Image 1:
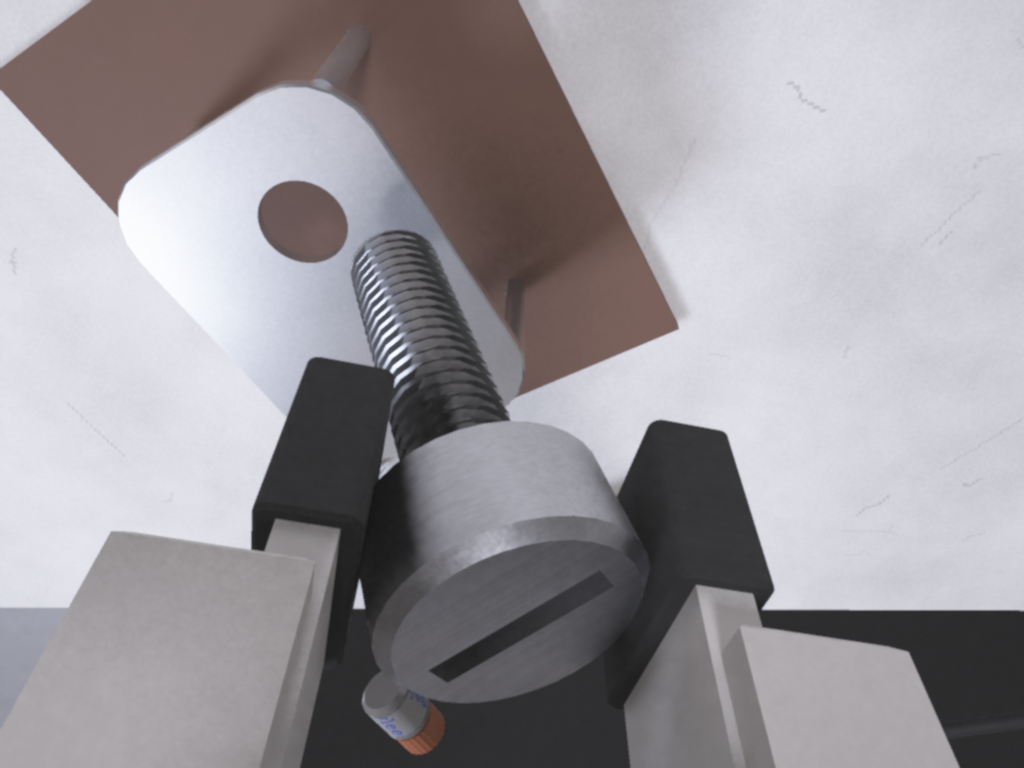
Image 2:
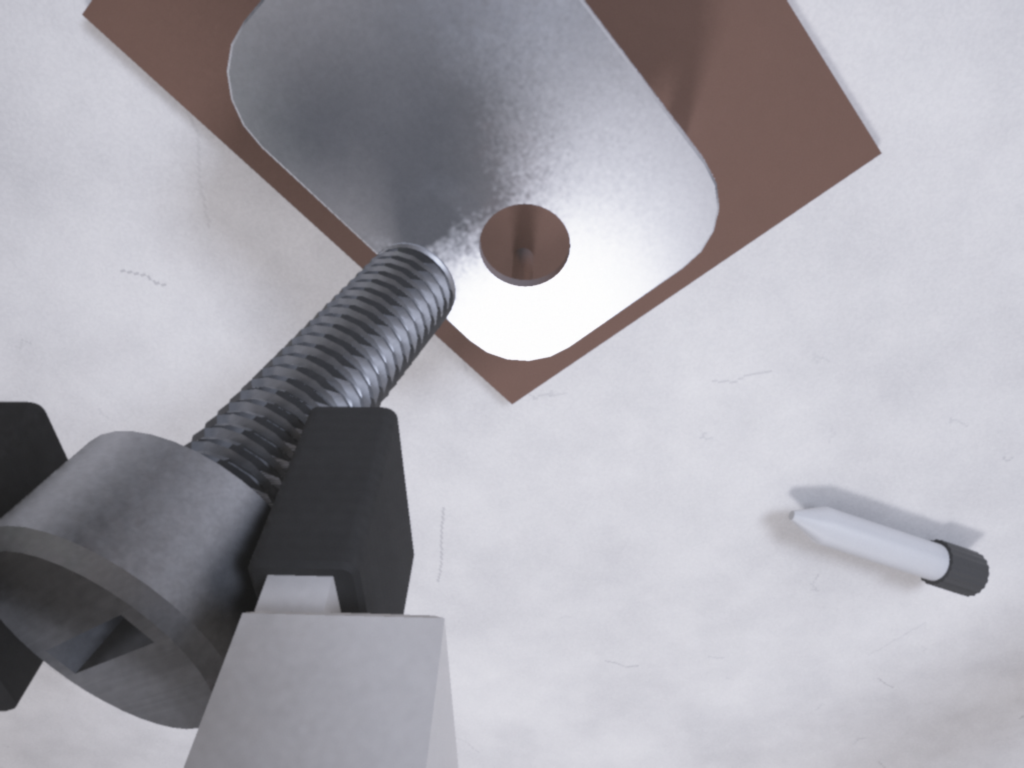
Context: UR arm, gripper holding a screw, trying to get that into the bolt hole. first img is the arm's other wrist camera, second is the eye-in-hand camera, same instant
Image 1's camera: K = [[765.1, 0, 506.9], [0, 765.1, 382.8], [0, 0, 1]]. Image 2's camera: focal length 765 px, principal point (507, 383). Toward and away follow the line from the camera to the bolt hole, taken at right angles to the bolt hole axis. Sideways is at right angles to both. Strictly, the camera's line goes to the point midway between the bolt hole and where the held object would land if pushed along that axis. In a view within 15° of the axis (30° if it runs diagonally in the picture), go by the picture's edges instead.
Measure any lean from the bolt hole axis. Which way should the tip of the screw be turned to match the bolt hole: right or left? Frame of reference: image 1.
Right

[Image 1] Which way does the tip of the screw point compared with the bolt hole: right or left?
Left
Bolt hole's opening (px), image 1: (303, 223)
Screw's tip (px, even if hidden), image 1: (394, 267)
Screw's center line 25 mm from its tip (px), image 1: (423, 350)
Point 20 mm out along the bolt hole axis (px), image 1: (275, 277)
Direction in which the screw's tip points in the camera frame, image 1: [-0.28, -0.61, 0.74]
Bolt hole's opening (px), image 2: (524, 247)
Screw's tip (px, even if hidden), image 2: (415, 282)
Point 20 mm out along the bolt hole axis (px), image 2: (522, 303)
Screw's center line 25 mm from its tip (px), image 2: (343, 365)
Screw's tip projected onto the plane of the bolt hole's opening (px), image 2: (424, 252)
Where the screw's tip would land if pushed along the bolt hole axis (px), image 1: (402, 237)

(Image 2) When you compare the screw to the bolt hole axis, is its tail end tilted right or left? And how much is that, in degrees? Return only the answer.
Left, 17°

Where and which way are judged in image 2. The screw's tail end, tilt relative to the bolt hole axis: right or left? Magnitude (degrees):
Left, 17°
